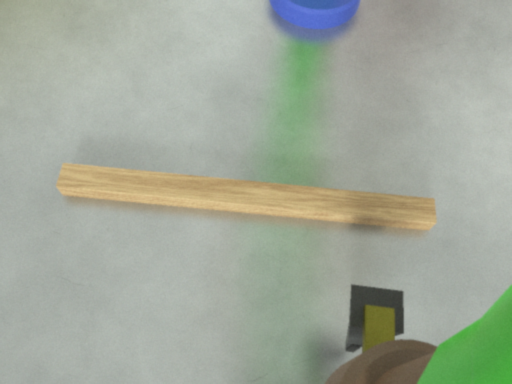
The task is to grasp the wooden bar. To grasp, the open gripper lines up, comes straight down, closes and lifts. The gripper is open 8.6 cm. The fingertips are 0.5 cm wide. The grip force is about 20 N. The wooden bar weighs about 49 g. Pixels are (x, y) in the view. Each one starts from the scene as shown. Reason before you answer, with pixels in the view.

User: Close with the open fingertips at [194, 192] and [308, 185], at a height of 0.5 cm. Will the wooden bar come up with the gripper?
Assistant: Way in: a finger hits the wooden bar at [193, 184].
Answer: No

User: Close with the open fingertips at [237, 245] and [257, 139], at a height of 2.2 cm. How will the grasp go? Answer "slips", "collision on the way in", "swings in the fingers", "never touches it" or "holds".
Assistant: Way in: clear.
Between the pads: nothing. They close 0.7 cm short of it.
Answer: never touches it

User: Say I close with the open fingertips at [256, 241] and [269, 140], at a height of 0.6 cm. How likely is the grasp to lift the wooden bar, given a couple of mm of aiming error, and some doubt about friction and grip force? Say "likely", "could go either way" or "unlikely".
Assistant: Way in: clear.
The fingers overlap it by 0.9 cm from their tips.
Width at the pads: 1.9 cm
Once gripped, the pads press on it head-on.
Weight: about 49 g
Center of mass: [247, 196], 1.1 cm horizontally from the middle of where it's gripped
The pads can hold that.
Answer: likely

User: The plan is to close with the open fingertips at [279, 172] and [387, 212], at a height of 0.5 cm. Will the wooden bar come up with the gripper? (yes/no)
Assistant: Way in: a finger hits the wooden bar at [390, 209].
Answer: no
